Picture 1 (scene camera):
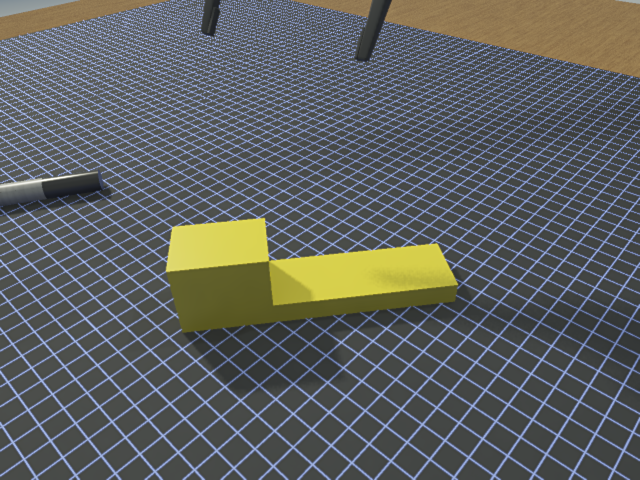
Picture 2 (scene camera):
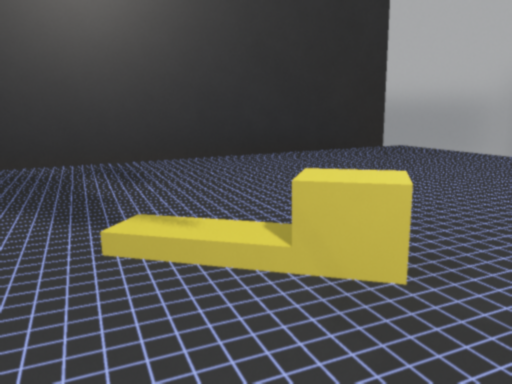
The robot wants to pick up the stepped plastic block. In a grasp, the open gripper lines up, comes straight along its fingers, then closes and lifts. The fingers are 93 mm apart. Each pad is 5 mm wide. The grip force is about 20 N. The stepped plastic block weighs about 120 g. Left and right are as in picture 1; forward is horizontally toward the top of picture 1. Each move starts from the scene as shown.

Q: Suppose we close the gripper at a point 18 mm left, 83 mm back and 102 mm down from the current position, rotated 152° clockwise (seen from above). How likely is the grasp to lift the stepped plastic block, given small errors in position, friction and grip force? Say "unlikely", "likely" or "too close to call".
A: likely

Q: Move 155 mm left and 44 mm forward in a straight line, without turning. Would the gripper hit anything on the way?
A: No.

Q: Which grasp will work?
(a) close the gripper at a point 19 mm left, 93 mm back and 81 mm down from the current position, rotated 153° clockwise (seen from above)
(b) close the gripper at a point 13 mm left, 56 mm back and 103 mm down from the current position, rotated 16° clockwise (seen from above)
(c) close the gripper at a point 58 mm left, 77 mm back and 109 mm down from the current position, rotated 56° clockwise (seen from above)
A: (c)

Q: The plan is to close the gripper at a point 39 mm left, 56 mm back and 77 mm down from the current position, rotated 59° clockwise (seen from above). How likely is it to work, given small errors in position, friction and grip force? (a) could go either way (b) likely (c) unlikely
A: c

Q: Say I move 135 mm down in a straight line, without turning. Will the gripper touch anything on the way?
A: Yes

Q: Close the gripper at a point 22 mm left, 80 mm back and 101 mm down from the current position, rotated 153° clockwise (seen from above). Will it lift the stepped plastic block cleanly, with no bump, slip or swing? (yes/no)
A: yes

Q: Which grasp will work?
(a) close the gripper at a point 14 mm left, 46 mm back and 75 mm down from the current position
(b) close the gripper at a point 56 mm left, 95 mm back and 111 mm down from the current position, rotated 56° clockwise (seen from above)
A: (b)

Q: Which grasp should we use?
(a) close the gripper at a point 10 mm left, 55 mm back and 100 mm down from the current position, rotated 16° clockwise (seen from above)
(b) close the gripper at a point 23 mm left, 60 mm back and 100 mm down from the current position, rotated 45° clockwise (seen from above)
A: (b)

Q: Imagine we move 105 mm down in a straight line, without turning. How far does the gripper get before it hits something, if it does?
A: All the way
